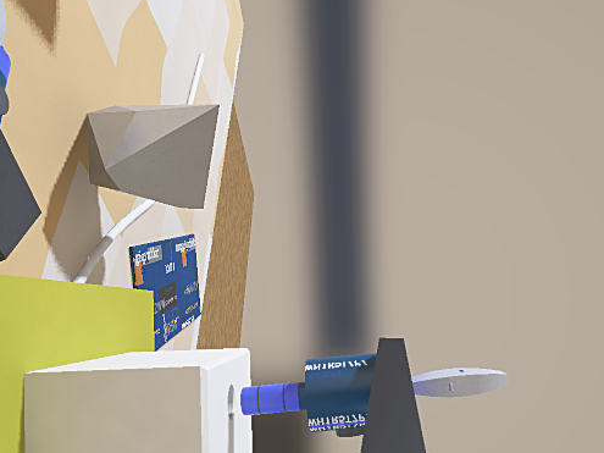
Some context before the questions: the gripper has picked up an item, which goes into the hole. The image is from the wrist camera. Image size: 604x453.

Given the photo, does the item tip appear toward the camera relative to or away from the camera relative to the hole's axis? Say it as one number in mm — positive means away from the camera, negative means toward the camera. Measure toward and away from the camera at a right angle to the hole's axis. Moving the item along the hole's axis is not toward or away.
0
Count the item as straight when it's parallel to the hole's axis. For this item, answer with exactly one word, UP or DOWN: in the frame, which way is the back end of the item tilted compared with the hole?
UP
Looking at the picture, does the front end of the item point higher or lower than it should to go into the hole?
lower
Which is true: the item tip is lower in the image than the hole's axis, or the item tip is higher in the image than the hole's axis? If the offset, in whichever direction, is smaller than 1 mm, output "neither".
neither
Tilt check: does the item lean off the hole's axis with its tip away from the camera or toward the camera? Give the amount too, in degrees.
Away, 2°
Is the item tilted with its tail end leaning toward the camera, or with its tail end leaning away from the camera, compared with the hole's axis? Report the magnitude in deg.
Toward, 2°
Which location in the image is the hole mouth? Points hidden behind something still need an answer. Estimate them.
(231, 402)
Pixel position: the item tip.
(243, 401)
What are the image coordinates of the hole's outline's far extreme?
(234, 401)
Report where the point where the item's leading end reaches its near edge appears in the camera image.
(240, 401)
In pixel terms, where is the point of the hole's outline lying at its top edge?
(231, 385)
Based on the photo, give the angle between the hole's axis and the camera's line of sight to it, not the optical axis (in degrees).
78°
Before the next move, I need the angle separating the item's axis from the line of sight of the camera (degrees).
77°
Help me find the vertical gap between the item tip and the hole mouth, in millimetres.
3 mm
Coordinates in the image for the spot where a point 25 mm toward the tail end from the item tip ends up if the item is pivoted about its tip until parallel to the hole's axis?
(339, 396)
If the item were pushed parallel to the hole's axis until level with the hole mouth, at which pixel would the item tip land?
(231, 401)
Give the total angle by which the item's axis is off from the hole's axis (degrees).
4°
